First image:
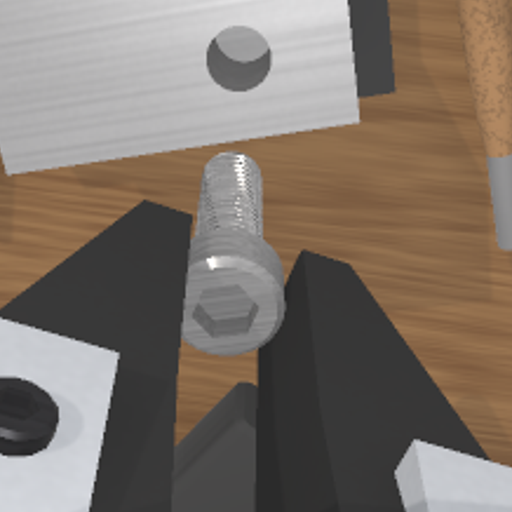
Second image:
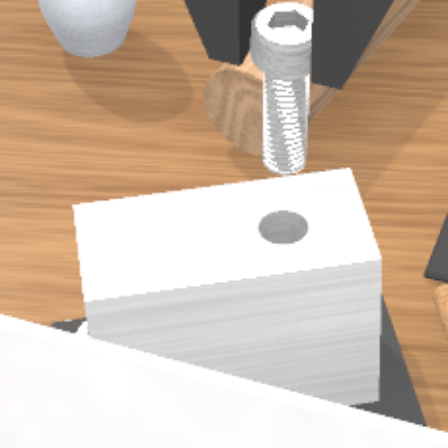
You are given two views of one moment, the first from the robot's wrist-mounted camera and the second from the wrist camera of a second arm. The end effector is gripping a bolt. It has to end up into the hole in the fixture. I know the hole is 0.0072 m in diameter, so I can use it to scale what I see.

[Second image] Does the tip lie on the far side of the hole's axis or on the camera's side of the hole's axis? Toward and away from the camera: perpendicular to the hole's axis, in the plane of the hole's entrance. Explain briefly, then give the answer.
The second image: tip at (284, 160), hole at (283, 227)
The first image: tip at (231, 178), hole at (238, 59)
Let g be the gap along the axis, d the offset away from the second image's camera, and s the offset to the right in the second image
s ≈ 0.3 mm
In the second image it looks 8.9 mm out along the axis: 0.74 g + 0.68 d = 8.9
In the first image it looks 11.1 mm out along the axis: 0.25 g - 0.95 d - 0.18 s = 11.1
Solving: g = 18.4 mm, d = -6.9 mm
Answer: camera's side
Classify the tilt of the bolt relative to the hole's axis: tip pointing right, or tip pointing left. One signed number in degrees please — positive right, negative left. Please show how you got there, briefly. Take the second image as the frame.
Tip at (284, 160)
20 mm back along its center line: (287, 47)
If it were straight, that would be at (281, 39)
The difference has a component of 6.1 px right
At about 7.93 px/mm, that's 6.1 / 7.93 = 0.8 mm
Its rear end leans asin(0.8 / 20) = 2° that way, so its tip points left
Answer: -2
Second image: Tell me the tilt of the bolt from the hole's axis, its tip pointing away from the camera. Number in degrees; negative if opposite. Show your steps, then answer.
If it were straight, the bolt would be seen about 50° from end-on
It's seen about 45° from end-on
Its rear end leans 50 - 45 = 5° towards the camera, so its tip points away from the camera
Answer: +5
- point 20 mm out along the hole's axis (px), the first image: (227, 113)
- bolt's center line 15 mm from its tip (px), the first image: (228, 254)
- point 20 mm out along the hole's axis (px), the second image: (280, 118)
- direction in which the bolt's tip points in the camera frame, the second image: [0.00, 0.77, 0.64]
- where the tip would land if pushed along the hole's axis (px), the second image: (286, 261)
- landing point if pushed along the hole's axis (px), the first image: (240, 120)
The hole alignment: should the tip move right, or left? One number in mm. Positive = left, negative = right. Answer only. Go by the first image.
+1.5
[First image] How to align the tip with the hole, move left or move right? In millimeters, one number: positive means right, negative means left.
-1.5
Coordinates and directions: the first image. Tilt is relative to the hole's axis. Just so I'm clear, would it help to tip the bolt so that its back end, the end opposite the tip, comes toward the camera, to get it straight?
Yes
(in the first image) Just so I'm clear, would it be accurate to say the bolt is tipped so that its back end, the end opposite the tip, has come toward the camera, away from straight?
No
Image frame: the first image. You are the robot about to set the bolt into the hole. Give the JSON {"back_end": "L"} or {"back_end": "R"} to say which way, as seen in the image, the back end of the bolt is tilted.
{"back_end": "R"}
